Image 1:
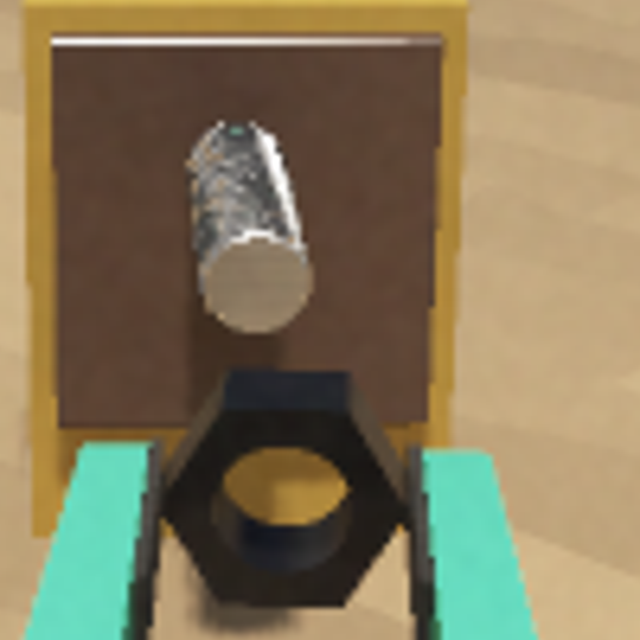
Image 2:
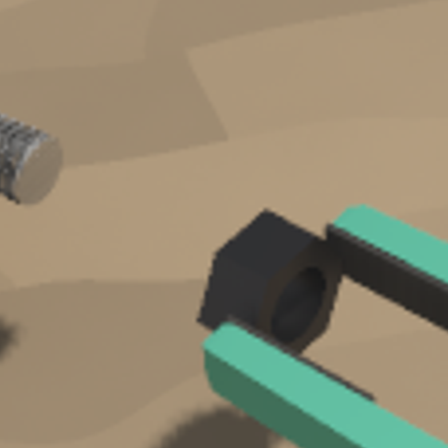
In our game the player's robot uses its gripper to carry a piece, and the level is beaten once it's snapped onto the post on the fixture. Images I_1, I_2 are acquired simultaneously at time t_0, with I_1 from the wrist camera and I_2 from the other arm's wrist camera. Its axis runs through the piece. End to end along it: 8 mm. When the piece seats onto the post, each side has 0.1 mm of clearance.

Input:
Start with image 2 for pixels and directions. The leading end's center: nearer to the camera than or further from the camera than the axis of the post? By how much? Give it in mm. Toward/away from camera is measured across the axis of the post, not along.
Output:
further, 2.2 mm
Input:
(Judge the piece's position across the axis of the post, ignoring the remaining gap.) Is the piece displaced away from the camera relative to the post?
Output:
Yes
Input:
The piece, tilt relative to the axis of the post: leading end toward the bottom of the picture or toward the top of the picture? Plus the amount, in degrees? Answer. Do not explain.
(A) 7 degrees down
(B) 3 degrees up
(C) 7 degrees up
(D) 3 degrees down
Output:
B
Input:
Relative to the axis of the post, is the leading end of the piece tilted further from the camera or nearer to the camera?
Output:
further
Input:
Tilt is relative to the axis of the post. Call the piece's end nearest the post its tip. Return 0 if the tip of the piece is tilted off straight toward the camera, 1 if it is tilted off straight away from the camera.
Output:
1
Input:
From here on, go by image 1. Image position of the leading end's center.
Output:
(286, 465)
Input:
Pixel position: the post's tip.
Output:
(256, 285)
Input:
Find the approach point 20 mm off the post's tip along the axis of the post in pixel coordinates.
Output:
(272, 376)
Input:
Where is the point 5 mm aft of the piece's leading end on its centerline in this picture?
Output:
(284, 491)
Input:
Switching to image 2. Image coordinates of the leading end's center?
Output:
(245, 276)
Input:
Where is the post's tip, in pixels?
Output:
(40, 172)
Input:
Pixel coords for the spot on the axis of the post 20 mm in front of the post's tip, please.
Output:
(167, 229)
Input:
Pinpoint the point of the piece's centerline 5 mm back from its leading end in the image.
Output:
(276, 293)
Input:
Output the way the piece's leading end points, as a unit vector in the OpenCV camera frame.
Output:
[-0.73, -0.38, 0.56]
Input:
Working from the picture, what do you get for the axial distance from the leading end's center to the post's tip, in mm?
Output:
31.3 mm
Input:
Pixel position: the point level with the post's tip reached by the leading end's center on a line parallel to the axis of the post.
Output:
(44, 185)
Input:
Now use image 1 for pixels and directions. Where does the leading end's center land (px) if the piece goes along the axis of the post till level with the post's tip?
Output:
(259, 312)
